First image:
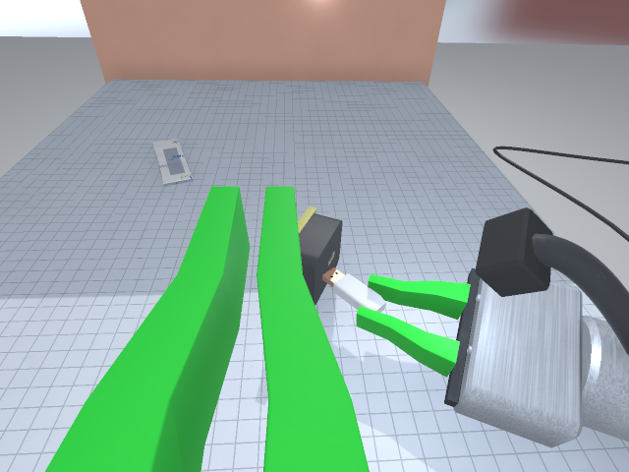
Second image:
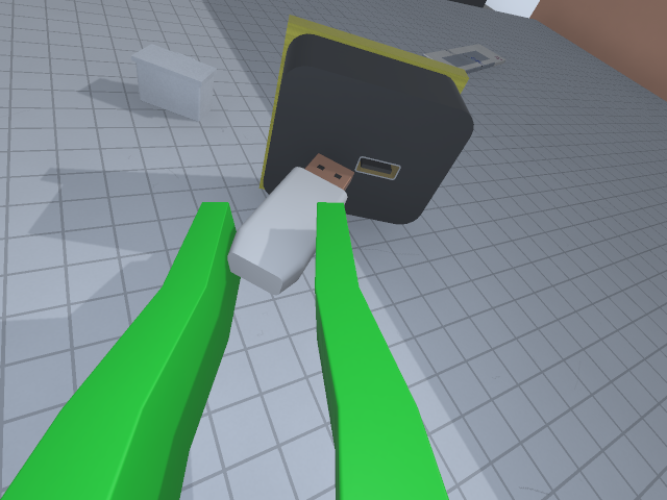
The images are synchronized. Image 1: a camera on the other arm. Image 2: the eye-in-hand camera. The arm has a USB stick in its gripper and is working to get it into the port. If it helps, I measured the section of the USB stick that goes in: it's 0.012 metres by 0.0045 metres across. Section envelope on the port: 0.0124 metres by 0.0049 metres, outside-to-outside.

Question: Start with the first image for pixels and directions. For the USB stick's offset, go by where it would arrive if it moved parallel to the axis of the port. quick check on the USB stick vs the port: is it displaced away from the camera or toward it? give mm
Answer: toward the camera, 8.1 mm
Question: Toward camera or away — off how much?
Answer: 8.1 mm toward the camera.
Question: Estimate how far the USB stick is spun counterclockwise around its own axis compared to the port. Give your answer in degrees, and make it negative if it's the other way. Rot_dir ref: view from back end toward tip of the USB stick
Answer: -1.8
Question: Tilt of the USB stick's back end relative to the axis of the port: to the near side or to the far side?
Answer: near side
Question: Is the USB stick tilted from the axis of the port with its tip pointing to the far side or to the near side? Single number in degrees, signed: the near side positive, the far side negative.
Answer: -16.2
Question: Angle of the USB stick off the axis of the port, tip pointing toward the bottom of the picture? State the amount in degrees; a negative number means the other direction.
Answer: -16.3
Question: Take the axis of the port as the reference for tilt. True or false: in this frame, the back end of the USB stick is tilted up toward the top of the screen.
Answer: False
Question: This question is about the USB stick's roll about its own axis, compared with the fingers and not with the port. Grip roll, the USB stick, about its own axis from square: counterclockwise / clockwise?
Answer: clockwise
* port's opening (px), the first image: [331, 258]
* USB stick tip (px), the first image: [327, 273]
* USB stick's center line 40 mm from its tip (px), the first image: [372, 305]
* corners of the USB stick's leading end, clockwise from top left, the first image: [322, 274], [333, 266], [333, 271], [321, 279]
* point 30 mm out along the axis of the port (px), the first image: [371, 270]
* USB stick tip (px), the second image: [334, 168]
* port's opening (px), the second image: [377, 168]
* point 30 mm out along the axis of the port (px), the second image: [388, 241]
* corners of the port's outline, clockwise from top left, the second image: [361, 157], [400, 166], [393, 179], [355, 170]
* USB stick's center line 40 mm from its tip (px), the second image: [267, 256]
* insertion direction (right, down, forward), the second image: [-0.01, -0.75, 0.66]
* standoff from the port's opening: 2.4 mm
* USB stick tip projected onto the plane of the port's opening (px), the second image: [334, 163]
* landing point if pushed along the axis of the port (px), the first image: [324, 272]
